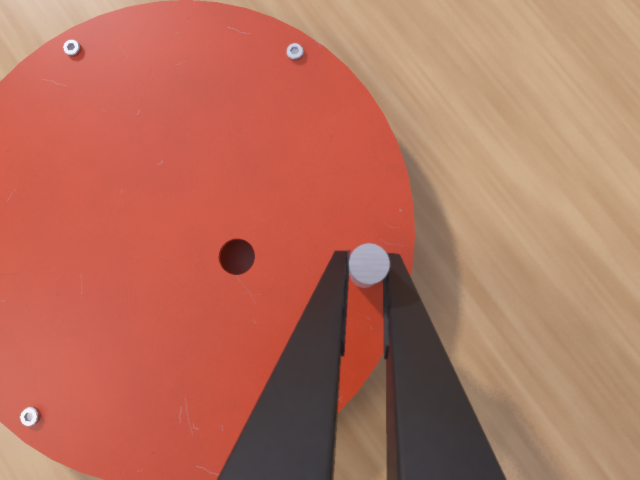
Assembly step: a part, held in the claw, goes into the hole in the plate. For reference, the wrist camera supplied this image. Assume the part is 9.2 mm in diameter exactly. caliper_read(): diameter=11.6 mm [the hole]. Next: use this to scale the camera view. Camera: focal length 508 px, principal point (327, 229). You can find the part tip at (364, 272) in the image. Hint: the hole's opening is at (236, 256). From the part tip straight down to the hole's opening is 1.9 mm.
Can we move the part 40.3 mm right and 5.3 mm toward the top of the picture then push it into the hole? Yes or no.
No. That move goes the wrong way. Move the part 40.3 mm left and 5.3 mm toward the top of the picture. Then slide it straight in.
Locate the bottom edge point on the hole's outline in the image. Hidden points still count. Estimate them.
(236, 274)
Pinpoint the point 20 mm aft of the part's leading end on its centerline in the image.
(366, 269)
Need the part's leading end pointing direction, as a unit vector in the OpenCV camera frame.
[0.05, 0.13, 0.99]
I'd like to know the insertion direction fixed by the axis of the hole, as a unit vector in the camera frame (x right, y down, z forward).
[0.05, 0.13, 0.99]
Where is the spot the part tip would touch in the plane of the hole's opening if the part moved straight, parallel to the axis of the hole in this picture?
(364, 273)
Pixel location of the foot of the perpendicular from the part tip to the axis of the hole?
(235, 256)
